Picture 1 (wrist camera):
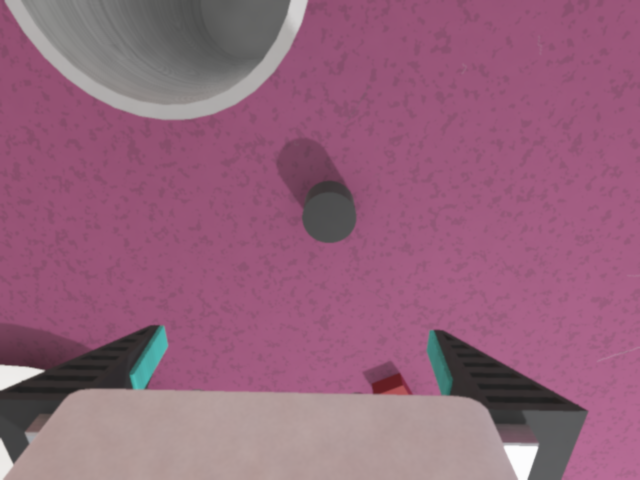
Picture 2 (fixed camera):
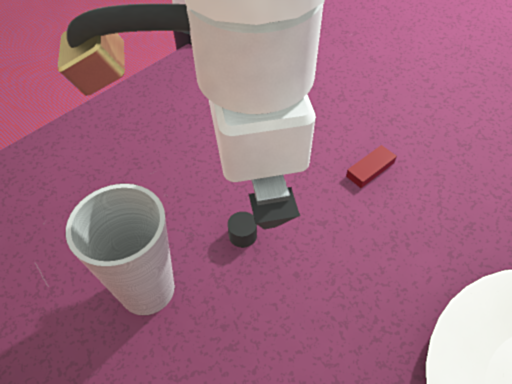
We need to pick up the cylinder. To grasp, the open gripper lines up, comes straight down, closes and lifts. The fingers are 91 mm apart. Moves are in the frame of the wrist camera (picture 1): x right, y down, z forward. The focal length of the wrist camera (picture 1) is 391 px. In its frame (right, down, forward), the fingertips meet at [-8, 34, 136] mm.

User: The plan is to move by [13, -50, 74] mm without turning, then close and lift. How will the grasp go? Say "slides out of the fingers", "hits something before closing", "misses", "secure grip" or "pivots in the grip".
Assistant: secure grip
